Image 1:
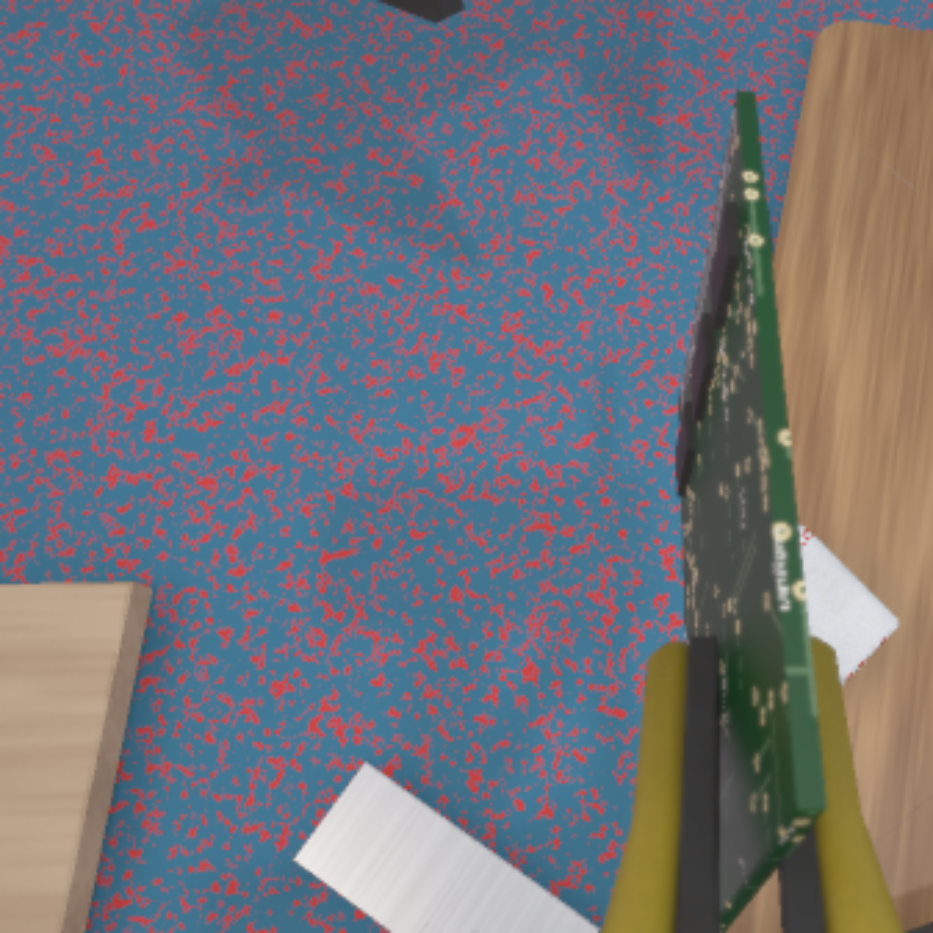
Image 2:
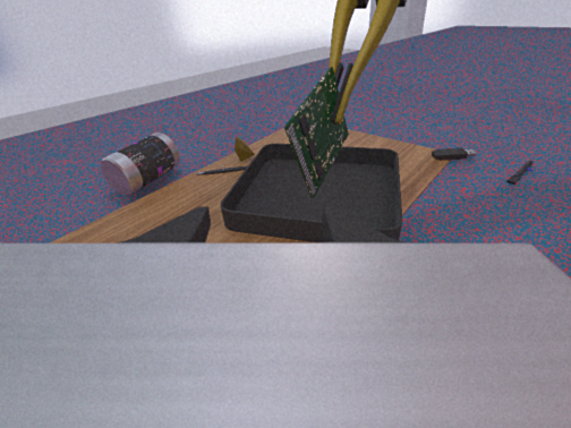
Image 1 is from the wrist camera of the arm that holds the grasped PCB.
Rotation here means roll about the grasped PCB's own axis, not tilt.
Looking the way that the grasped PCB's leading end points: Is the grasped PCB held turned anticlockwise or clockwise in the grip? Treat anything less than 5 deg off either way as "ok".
Clockwise
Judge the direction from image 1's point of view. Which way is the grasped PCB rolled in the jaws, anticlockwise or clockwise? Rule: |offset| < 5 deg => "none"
Clockwise
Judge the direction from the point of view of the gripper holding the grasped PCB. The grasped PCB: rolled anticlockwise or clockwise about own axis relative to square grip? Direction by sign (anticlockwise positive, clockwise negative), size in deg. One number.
-10
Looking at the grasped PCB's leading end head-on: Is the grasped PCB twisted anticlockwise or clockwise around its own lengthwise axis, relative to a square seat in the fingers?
Anticlockwise
